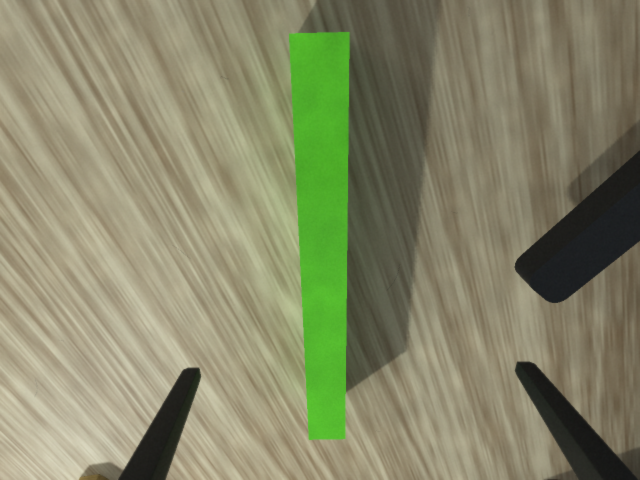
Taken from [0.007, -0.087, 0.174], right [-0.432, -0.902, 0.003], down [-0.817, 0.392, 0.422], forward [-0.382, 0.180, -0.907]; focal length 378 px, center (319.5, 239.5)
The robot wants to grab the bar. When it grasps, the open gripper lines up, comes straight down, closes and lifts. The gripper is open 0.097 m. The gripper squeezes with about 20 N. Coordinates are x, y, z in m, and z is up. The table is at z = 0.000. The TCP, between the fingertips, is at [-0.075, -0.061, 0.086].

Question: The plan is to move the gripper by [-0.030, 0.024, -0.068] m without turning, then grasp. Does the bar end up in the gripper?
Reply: Yes.

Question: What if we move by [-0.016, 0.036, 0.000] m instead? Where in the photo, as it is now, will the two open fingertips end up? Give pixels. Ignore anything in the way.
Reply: [135, 439] and [420, 434]

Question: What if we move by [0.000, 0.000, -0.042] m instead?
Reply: [229, 296] and [467, 291]

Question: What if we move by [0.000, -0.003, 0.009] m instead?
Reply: [201, 391] and [542, 385]
